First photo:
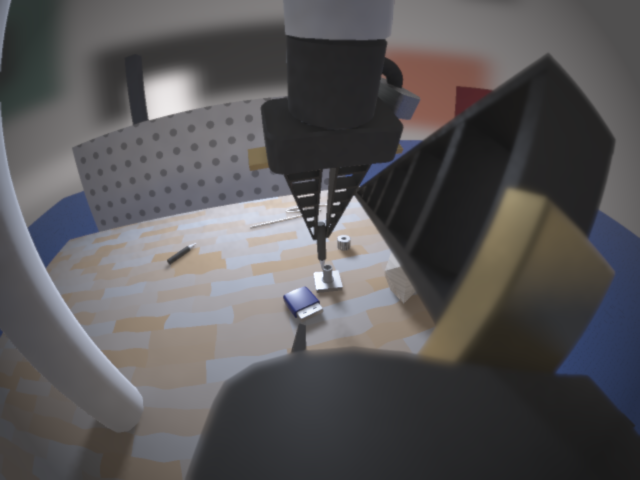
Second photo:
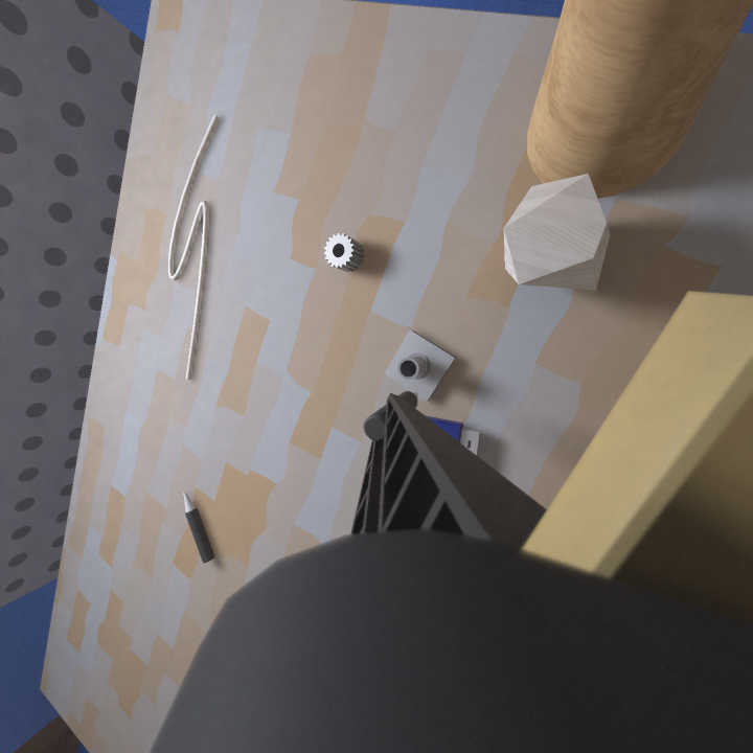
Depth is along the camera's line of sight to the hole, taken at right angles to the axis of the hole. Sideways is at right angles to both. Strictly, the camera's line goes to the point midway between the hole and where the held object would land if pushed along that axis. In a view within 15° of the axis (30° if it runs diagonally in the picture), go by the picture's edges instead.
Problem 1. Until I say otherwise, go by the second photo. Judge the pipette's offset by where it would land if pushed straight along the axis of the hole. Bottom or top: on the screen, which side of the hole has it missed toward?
bottom
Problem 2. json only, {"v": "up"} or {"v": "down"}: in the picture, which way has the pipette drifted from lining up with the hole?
{"v": "down"}
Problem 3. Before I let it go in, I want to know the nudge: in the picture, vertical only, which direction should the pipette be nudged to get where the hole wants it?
Up
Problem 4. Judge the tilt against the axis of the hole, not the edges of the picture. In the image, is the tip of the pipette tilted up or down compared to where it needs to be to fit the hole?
up
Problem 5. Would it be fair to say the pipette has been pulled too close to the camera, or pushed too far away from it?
pulled
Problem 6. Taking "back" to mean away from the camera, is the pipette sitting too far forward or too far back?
too far forward
